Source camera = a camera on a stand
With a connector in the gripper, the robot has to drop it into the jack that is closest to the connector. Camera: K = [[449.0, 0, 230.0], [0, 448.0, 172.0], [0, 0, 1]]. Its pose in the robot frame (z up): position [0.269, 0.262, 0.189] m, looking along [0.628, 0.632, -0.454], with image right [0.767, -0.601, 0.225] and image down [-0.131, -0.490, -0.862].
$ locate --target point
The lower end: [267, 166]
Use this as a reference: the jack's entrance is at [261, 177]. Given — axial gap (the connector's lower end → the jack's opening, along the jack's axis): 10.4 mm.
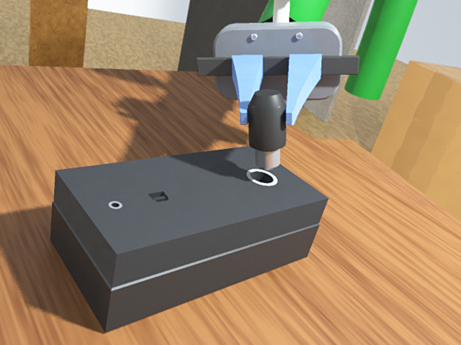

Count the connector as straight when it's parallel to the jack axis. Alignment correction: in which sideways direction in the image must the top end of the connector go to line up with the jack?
Right
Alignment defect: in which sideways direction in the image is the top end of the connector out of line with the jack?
Left
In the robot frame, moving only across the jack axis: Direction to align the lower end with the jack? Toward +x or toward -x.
+x
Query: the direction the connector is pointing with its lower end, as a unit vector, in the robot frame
[0.18, -0.20, -0.96]
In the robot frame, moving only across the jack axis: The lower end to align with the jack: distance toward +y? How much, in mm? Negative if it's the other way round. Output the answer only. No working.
4.7
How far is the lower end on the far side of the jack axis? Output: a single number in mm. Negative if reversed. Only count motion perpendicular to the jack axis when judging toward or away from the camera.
-5.8
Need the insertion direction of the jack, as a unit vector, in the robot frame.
[0.00, 0.00, -1.00]
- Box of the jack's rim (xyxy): [250, 171, 273, 183]
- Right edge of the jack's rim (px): [273, 180]
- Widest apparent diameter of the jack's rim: 24 px
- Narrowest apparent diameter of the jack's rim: 11 px
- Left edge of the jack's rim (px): [250, 173]
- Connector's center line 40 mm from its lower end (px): [267, 97]
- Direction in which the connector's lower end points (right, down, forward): [0.04, 0.90, 0.43]
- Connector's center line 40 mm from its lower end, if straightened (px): [287, 100]
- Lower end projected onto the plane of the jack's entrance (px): [262, 182]
